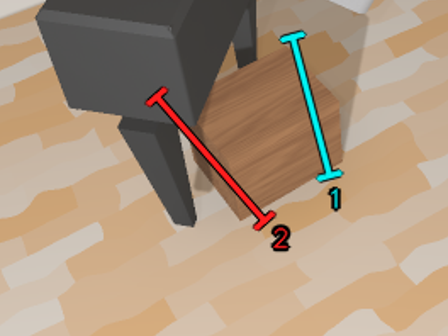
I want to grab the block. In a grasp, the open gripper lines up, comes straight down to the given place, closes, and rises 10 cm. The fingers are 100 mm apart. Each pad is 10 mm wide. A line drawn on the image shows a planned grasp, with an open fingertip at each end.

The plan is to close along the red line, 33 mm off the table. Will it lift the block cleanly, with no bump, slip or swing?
Yes
